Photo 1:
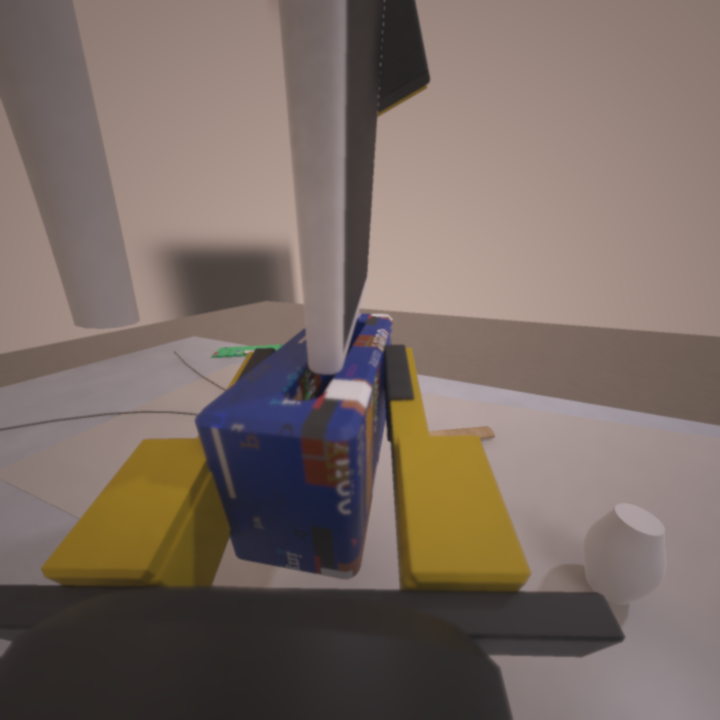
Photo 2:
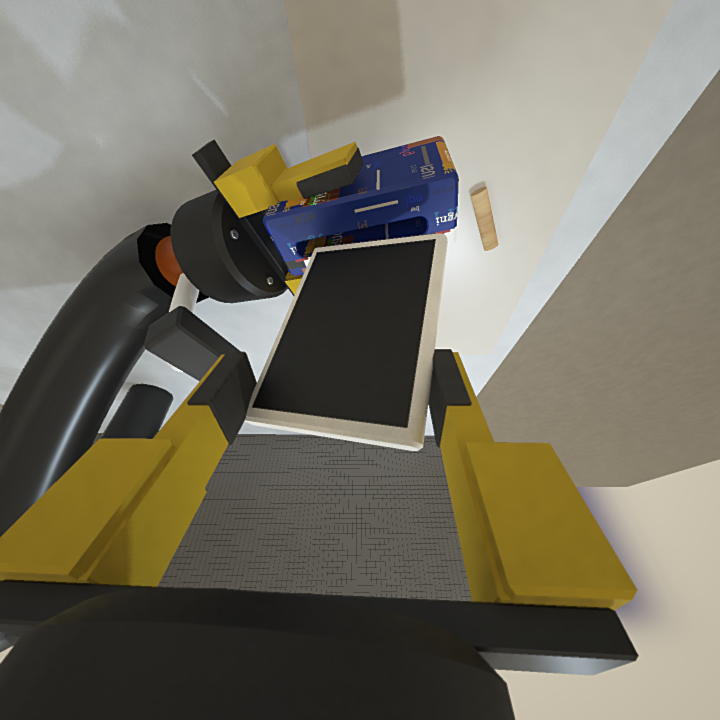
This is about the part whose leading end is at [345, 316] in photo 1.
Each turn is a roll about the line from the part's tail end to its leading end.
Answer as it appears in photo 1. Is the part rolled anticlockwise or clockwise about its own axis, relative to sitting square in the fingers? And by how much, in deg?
13.7 degrees anticlockwise
